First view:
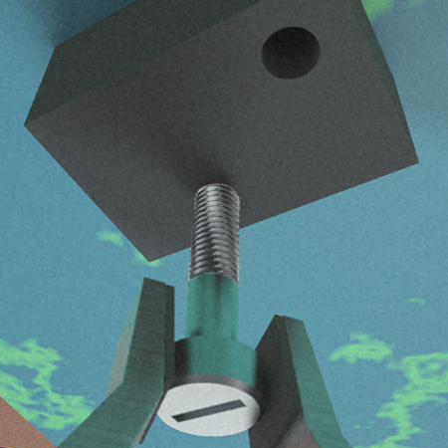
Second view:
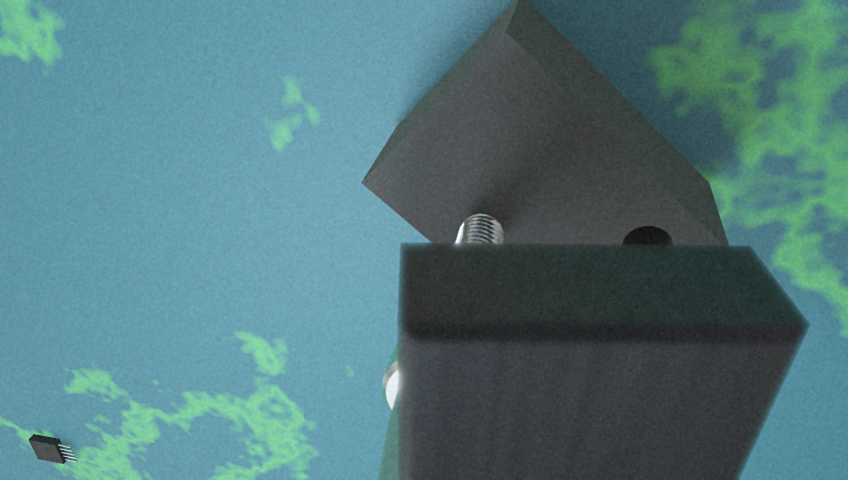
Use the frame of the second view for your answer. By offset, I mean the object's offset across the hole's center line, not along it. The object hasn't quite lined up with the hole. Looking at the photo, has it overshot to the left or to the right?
It has overshot to the left.
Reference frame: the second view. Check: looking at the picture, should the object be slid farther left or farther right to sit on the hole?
Farther right
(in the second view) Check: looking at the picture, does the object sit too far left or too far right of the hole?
Too far left
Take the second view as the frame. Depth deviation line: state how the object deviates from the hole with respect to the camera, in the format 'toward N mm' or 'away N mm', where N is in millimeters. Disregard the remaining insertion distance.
toward 3.0 mm
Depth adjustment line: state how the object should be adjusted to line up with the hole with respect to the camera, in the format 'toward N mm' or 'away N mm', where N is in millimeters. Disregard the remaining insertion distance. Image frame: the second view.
away 3.0 mm
